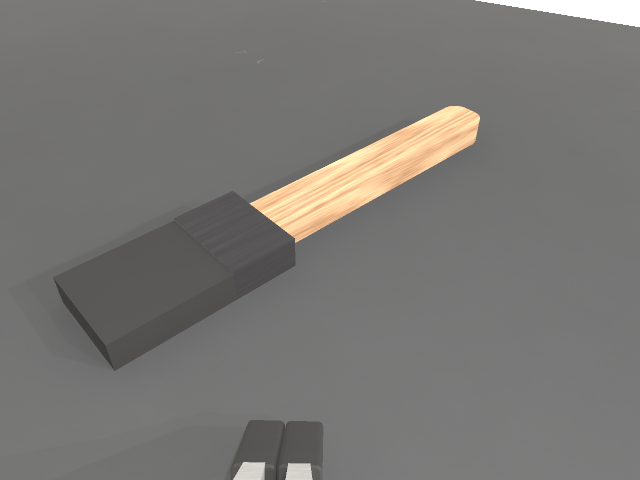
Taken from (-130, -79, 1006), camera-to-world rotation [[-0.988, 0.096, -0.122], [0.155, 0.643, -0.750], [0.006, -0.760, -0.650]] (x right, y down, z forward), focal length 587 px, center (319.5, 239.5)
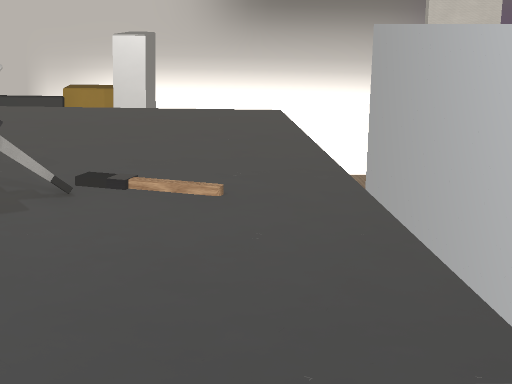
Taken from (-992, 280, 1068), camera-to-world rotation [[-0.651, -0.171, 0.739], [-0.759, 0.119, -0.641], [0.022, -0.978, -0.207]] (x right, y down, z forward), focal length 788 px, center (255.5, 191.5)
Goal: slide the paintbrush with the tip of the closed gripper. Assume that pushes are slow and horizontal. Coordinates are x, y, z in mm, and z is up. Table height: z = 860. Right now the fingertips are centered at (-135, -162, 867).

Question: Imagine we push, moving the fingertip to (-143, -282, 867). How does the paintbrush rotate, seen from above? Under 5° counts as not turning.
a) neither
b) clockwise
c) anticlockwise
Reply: b

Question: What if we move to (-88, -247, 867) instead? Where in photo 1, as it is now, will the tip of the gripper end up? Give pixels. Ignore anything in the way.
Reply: (129, 242)

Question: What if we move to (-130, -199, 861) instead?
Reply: (257, 344)

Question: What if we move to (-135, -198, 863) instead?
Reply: (272, 340)

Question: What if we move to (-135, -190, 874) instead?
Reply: (273, 337)
